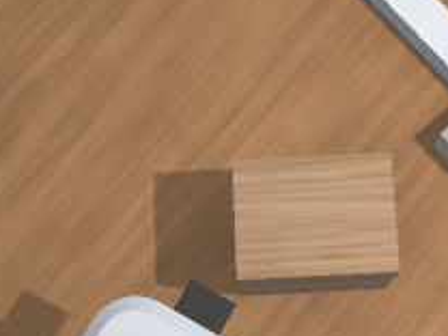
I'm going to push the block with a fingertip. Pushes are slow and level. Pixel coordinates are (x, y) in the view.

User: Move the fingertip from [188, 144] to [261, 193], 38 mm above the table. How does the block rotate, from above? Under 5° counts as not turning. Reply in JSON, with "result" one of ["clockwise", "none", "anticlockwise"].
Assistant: {"result": "none"}
